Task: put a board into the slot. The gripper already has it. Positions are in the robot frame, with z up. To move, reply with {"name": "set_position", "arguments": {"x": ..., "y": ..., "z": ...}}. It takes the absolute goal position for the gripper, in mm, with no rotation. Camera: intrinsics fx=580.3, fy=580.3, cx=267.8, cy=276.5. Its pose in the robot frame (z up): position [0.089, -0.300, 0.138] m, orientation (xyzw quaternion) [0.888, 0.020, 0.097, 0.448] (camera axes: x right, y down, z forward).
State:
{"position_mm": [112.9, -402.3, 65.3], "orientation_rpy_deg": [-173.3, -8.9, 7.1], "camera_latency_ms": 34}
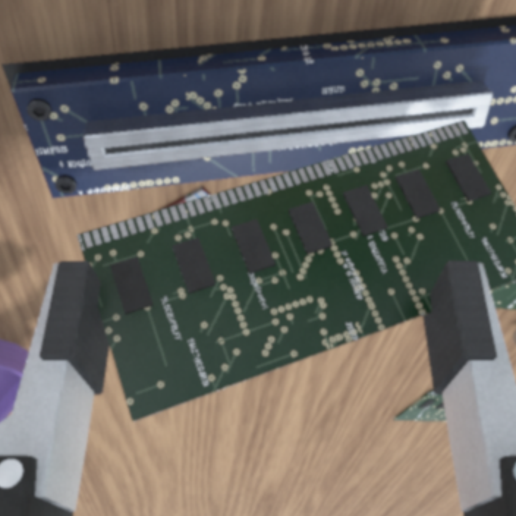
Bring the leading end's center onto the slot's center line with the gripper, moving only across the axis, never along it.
{"name": "set_position", "arguments": {"x": 119.5, "y": -403.4, "z": 65.5}}

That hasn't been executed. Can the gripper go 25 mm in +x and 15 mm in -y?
{"name": "set_position", "arguments": {"x": 137.9, "y": -417.3, "z": 65.3}}
